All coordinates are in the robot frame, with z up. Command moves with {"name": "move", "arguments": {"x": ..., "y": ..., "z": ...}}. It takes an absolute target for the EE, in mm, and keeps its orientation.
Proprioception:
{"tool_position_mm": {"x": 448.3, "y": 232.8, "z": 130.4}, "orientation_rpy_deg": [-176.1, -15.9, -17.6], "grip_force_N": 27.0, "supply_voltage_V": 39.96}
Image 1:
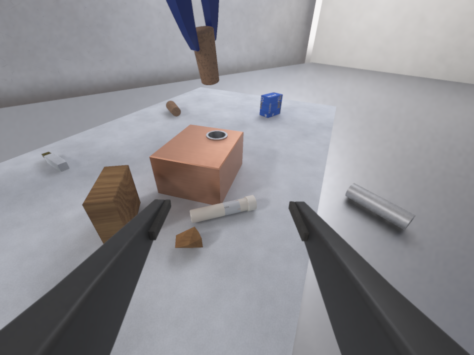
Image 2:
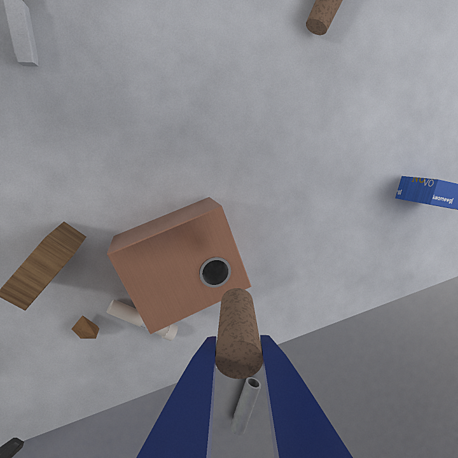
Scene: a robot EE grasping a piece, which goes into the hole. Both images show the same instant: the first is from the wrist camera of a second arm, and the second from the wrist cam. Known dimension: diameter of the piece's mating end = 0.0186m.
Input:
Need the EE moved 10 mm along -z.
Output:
{"name": "move", "arguments": {"x": 448.3, "y": 232.8, "z": 120.4}}
